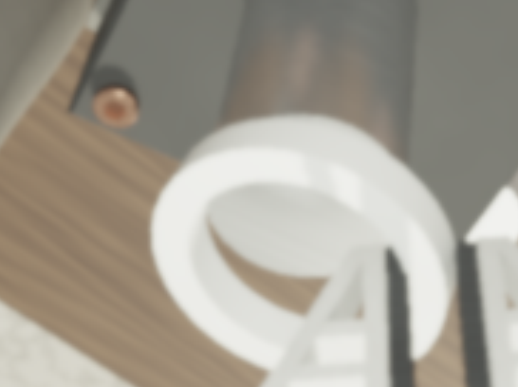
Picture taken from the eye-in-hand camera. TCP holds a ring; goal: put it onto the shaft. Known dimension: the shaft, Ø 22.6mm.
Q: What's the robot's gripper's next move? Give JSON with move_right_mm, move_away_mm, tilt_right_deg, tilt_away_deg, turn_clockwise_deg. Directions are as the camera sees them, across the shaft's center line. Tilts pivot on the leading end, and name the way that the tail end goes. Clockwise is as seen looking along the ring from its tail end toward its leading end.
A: {"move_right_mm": -1.4, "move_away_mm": 4.1, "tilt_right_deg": 13, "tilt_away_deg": -4, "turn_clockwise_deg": 0}
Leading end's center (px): (312, 240)
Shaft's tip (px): (304, 199)
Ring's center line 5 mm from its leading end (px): (297, 271)
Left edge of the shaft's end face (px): (203, 184)
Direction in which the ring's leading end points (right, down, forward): [0.26, -0.65, 0.72]
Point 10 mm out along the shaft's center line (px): (296, 257)
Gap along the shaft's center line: 11.8 mm
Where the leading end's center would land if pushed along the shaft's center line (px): (321, 171)
